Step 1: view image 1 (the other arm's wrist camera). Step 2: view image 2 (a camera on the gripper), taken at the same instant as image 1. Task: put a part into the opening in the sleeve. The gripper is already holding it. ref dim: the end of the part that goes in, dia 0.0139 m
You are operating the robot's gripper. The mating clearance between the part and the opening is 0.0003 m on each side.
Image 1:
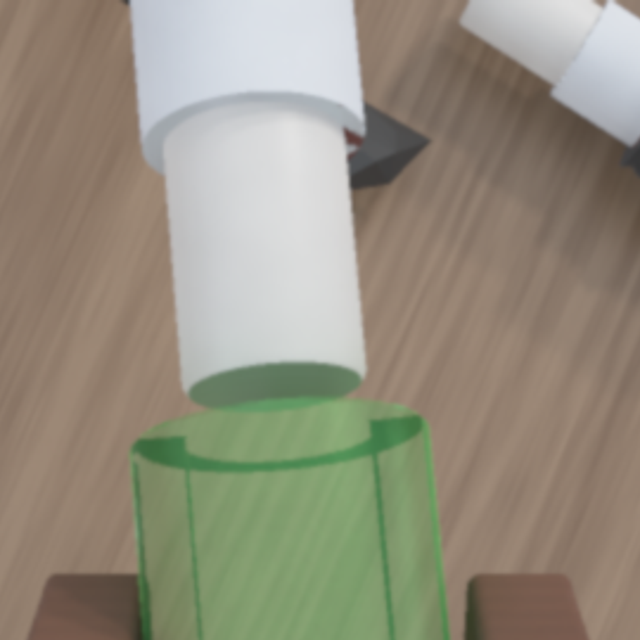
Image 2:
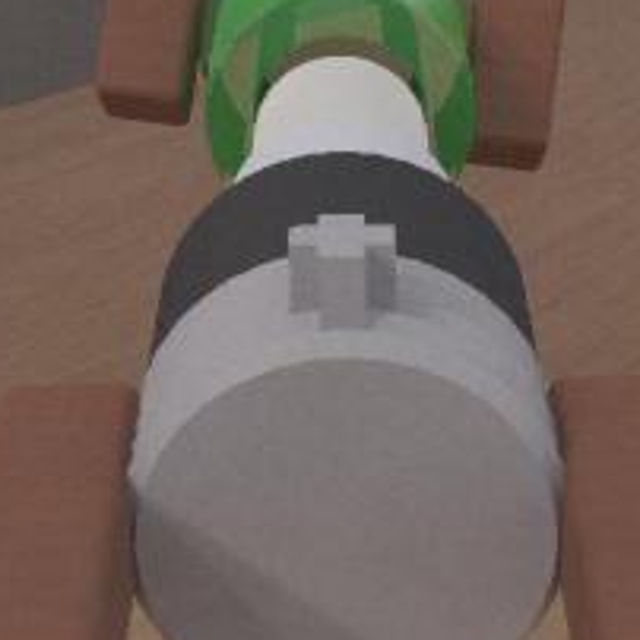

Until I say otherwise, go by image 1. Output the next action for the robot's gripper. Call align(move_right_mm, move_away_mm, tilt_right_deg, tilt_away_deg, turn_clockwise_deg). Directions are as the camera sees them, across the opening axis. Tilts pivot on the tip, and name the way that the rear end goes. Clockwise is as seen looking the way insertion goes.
align(0.0, 0.0, 0, 0, 0)
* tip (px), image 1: [275, 388]
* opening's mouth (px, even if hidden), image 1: [279, 438]
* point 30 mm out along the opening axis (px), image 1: [246, 60]
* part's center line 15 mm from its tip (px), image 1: [258, 198]
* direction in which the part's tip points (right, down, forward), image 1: [0.09, 0.99, -0.11]
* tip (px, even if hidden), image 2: [340, 136]
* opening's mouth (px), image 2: [339, 120]
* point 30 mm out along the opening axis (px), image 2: [342, 266]
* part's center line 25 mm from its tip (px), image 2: [342, 259]
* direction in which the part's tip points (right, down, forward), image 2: [-0.02, -0.49, 0.87]
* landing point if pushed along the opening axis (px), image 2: [339, 120]
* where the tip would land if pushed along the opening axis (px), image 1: [279, 438]
